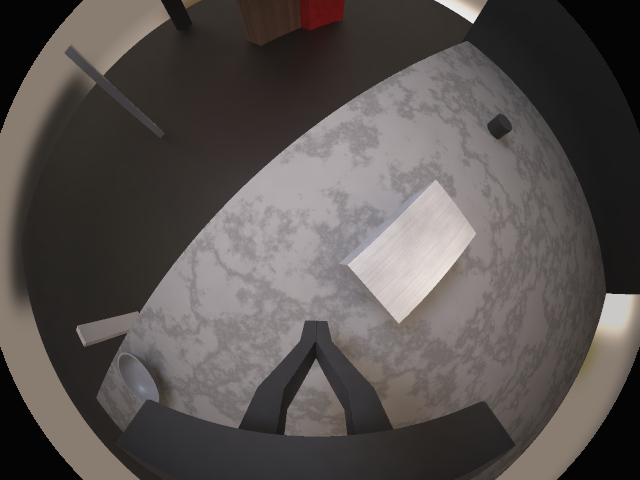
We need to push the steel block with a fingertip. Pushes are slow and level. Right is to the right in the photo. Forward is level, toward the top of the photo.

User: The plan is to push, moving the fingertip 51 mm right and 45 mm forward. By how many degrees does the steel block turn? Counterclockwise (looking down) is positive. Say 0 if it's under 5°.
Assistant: 0

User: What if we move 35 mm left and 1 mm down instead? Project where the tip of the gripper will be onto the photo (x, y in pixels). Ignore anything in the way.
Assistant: [270, 327]

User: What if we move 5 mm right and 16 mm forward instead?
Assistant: [322, 309]

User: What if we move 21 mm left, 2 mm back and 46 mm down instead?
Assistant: [294, 316]

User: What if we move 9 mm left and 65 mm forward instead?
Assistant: [303, 244]

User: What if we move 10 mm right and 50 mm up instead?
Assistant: [334, 357]

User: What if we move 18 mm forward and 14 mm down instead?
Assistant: [316, 303]
